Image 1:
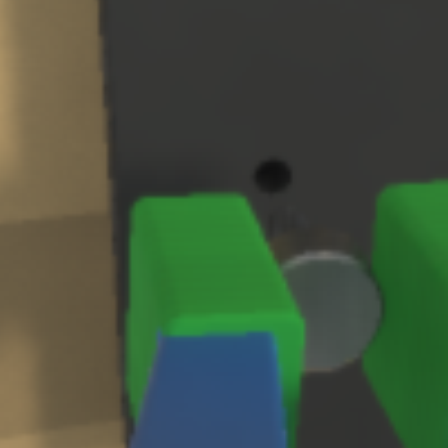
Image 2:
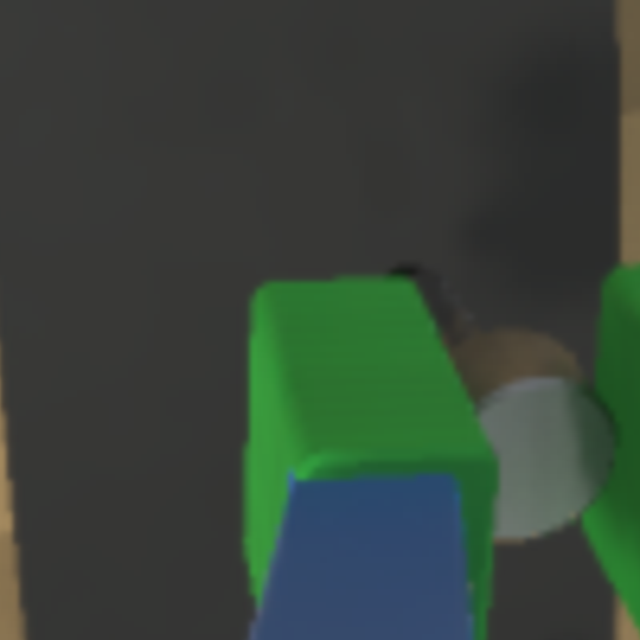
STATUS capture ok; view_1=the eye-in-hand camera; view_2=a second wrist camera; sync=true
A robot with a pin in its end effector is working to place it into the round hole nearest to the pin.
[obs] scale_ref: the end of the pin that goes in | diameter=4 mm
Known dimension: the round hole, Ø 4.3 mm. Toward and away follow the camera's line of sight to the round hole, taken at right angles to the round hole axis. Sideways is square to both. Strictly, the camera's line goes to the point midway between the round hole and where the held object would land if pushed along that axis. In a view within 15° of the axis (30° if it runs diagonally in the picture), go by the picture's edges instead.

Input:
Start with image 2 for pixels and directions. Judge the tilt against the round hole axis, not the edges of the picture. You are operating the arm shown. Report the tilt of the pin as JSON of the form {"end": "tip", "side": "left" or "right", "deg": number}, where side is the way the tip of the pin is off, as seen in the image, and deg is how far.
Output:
{"end": "tip", "side": "left", "deg": 3}

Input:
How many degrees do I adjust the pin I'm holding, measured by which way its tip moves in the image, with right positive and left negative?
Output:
3°

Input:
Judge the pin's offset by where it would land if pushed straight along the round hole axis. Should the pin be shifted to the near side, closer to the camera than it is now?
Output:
No

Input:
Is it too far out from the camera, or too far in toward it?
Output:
Too far in toward the camera, 2 mm.

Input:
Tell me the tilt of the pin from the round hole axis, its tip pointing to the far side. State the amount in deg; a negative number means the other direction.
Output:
-5

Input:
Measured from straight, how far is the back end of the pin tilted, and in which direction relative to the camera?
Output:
5°, away from the camera
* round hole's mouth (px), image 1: (272,176)
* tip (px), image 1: (285,221)
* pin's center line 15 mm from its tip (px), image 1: (302,269)
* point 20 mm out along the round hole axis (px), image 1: (310,244)
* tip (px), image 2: (423,292)
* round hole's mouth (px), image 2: (407,290)
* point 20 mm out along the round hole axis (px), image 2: (454,390)
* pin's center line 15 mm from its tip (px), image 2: (478,380)
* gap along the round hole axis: 7 mm
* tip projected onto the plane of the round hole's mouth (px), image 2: (407,259)
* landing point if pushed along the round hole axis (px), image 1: (272,198)

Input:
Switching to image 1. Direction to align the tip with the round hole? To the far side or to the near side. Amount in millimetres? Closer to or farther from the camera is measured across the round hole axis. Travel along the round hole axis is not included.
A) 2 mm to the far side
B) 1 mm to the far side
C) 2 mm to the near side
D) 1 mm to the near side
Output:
C

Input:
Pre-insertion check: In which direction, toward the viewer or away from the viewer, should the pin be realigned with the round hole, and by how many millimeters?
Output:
Toward the viewer, 2 mm

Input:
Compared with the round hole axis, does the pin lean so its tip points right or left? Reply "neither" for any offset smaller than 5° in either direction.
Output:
neither

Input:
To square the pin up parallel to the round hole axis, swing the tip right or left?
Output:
left

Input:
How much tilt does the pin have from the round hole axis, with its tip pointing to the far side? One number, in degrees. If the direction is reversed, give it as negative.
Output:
5

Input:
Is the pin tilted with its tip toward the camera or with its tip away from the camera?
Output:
It's tilted 5° with its tip away from the camera.
